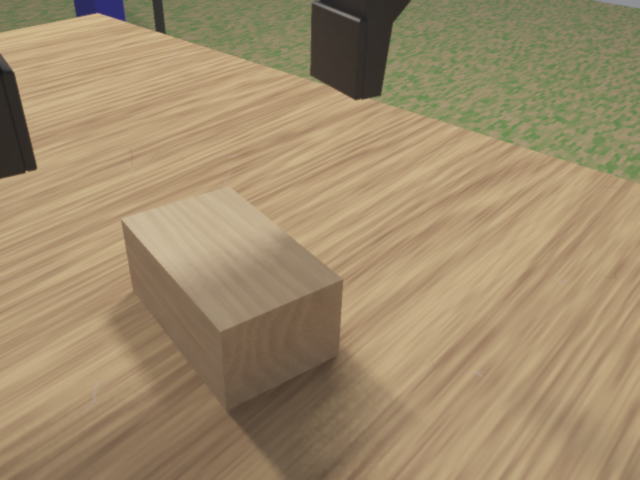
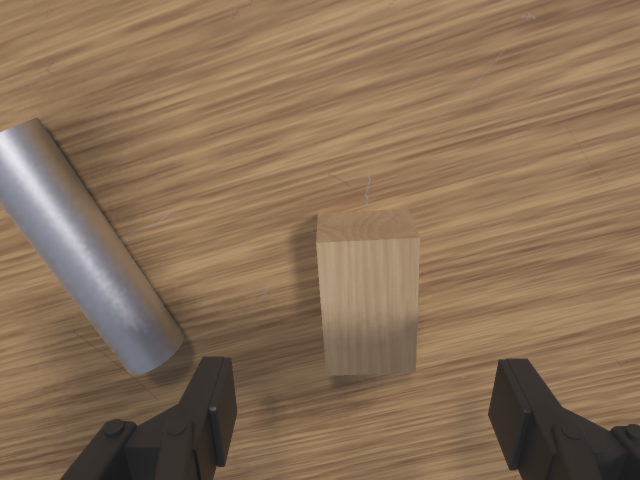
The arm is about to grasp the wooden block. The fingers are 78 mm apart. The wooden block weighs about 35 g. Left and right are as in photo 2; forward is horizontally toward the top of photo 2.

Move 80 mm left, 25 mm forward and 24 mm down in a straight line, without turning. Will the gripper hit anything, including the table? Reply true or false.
false
